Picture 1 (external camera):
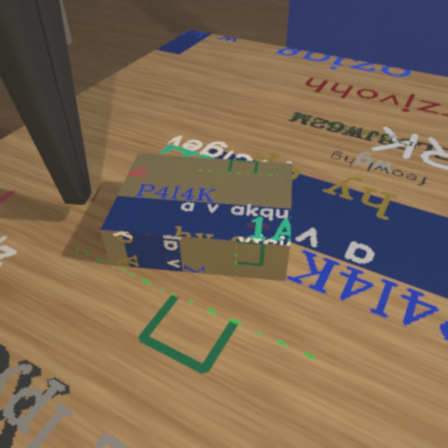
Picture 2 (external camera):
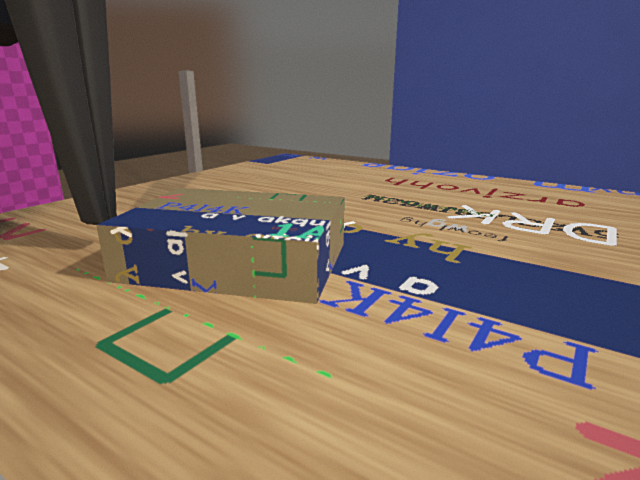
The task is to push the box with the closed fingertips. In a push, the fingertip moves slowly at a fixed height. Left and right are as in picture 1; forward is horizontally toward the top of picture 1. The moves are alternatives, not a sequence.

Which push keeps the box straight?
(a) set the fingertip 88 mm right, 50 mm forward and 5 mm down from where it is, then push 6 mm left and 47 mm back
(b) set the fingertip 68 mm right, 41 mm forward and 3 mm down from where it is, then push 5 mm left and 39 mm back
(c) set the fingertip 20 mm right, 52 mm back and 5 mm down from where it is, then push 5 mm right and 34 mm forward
(b)

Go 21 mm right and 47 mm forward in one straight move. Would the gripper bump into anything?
No.

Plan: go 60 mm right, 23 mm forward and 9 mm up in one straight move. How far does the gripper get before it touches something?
About 21 mm

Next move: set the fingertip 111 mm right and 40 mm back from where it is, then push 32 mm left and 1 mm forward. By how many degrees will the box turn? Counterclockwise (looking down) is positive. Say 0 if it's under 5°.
-15

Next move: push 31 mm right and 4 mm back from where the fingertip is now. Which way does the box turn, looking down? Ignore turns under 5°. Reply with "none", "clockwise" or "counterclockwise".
none

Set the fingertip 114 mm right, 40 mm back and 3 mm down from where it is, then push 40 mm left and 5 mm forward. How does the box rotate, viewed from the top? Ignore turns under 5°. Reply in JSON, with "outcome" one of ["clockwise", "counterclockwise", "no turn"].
{"outcome": "clockwise"}
